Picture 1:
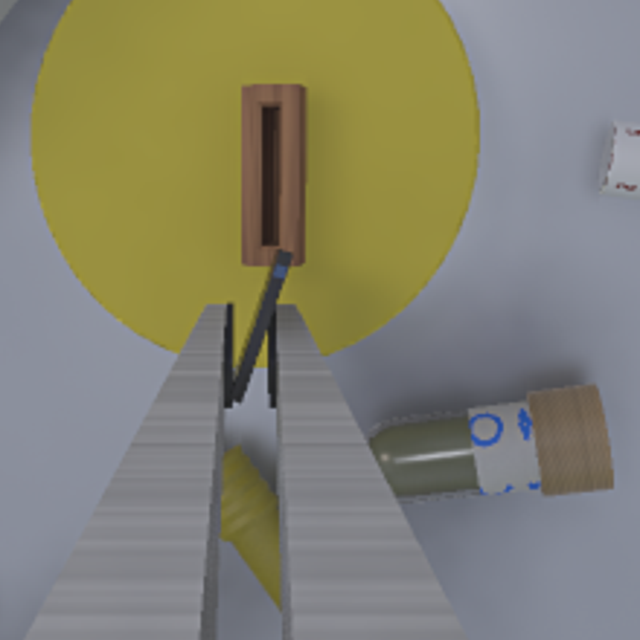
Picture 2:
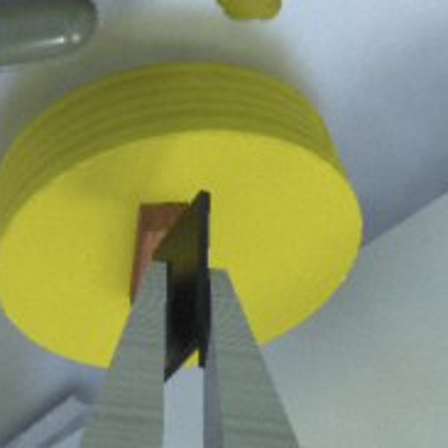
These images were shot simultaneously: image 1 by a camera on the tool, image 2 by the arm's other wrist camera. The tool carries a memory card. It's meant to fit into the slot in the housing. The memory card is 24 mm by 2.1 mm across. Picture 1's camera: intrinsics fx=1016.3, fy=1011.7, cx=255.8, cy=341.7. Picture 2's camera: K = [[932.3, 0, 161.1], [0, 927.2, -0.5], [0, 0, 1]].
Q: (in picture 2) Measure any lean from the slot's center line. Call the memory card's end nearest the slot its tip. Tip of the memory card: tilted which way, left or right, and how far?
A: 12° to the right

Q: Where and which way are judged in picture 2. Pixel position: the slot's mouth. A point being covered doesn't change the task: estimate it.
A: [162, 278]

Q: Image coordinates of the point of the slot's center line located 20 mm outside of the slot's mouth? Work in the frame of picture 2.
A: [176, 358]

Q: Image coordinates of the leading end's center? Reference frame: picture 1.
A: [260, 313]

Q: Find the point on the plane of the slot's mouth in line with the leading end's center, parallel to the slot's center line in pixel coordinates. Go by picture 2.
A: [176, 204]

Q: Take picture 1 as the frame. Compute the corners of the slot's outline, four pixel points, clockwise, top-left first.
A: [260, 105], [279, 105], [279, 246], [260, 246]

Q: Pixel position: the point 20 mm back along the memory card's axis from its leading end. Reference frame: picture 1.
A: [260, 321]

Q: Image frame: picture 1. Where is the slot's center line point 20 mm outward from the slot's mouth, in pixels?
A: [246, 177]

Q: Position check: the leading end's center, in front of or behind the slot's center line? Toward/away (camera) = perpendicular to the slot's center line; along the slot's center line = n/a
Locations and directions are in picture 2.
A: in front

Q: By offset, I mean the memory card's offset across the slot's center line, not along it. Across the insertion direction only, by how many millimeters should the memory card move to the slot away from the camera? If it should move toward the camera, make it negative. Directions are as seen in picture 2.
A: +24 mm

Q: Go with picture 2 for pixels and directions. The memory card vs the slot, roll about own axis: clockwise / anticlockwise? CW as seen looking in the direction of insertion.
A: clockwise

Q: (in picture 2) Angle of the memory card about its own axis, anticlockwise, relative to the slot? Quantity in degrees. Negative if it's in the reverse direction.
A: -18

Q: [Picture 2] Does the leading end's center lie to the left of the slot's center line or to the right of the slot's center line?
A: right

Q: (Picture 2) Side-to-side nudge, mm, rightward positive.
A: -6 mm

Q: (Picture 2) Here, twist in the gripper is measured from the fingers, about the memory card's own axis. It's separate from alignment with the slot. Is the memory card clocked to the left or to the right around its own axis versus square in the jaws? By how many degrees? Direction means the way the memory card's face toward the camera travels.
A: 19 degrees right

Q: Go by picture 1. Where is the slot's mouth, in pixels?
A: [270, 176]

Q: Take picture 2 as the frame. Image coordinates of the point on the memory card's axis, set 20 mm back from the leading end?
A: [174, 310]

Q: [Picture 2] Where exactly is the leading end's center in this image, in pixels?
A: [180, 222]

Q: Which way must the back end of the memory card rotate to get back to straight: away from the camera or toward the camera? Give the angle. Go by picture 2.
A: Toward the camera, 2°

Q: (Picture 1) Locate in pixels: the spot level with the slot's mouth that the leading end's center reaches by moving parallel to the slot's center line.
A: [265, 309]
